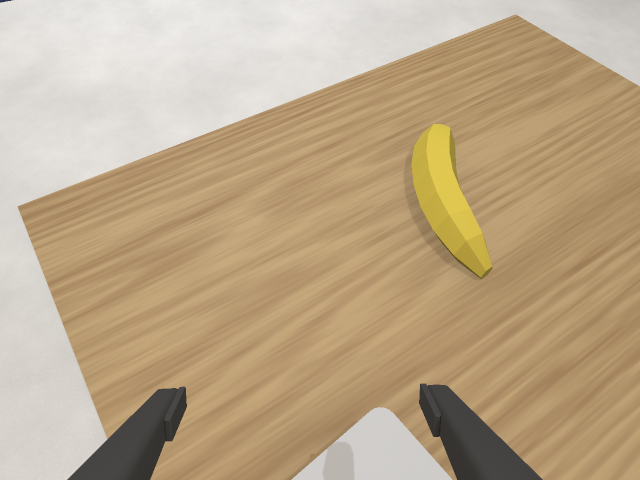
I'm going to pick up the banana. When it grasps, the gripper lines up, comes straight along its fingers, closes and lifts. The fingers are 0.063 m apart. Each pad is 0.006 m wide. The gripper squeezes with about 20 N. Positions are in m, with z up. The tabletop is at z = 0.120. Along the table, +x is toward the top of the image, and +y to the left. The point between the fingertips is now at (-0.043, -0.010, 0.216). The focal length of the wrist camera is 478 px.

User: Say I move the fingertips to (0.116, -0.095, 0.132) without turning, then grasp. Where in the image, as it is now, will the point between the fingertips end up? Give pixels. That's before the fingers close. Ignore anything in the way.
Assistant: (447, 185)

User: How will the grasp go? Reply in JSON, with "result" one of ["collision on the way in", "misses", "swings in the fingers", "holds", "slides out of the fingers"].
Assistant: {"result": "holds"}

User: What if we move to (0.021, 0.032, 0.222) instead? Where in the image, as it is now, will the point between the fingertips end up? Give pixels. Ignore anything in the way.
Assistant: (185, 199)

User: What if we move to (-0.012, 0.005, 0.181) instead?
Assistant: (265, 341)

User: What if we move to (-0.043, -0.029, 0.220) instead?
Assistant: (376, 389)

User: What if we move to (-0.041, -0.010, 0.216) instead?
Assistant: (304, 384)
